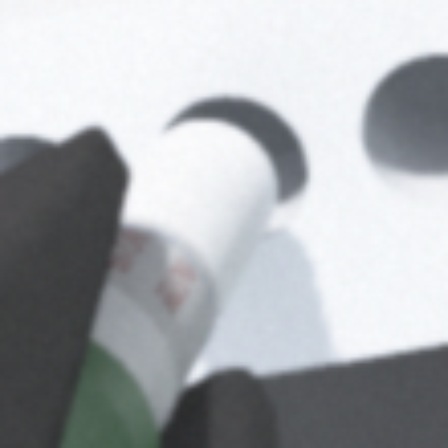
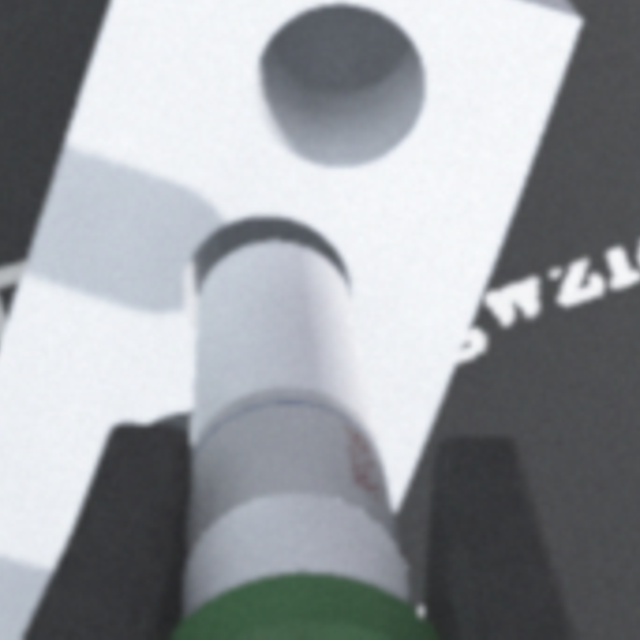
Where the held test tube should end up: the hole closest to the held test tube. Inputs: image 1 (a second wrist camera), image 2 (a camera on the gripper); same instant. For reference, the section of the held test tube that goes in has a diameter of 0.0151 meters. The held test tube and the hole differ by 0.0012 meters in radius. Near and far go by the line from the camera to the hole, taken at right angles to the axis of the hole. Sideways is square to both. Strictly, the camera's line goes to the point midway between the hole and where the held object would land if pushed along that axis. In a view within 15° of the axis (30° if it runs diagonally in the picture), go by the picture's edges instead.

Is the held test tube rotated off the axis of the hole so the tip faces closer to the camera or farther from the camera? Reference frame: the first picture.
farther
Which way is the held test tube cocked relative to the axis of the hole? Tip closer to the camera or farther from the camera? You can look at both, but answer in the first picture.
farther
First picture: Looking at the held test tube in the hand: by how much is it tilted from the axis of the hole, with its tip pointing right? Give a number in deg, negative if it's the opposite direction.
3
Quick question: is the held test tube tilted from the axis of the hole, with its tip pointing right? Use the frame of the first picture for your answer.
yes
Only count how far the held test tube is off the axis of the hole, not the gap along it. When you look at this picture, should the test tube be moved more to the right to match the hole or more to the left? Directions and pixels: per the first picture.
right
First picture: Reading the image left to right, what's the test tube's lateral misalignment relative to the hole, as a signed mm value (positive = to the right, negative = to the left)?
-1.3 mm
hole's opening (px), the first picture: [230, 171]
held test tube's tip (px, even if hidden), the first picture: [208, 188]
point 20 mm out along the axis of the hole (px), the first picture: [202, 231]
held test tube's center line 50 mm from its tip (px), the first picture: [98, 346]
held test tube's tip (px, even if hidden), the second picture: [273, 309]
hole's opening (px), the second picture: [267, 293]
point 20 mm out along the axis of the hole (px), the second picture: [258, 365]
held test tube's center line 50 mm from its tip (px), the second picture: [291, 547]
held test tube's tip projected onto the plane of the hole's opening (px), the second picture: [276, 284]
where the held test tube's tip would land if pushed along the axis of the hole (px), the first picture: [218, 167]
